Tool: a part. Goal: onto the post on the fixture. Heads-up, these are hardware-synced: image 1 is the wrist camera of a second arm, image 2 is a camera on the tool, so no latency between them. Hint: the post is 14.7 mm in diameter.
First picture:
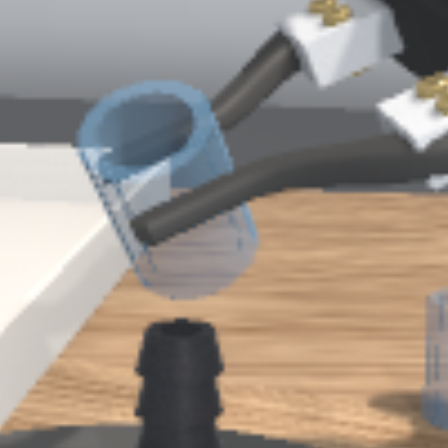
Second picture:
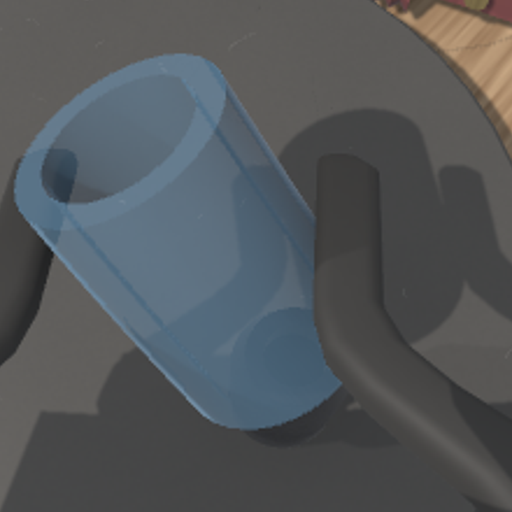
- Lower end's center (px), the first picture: (196, 250)
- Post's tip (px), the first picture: (180, 329)
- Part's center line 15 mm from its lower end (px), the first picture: (171, 192)
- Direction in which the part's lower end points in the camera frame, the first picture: [0.09, 0.64, 0.76]
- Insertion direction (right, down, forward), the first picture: [-0.06, 0.98, 0.20]
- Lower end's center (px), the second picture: (275, 343)
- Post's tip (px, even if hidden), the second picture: (295, 355)
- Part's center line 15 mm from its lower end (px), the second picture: (201, 249)
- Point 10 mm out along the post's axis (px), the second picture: (302, 336)
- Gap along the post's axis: 14 mm
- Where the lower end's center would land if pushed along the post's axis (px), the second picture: (269, 369)
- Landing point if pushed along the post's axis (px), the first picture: (195, 333)
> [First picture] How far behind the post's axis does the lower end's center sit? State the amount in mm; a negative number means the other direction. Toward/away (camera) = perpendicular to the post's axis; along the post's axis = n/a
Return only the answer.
-2
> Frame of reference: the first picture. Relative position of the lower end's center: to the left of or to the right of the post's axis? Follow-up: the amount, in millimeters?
Right, 2 mm
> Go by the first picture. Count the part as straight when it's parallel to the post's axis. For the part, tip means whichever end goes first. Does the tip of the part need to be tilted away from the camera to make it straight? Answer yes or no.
no
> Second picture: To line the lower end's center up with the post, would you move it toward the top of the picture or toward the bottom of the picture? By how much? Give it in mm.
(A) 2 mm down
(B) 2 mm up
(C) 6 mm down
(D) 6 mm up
B
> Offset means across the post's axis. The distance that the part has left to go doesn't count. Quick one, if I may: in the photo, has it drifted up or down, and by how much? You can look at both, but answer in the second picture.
Down, 2 mm
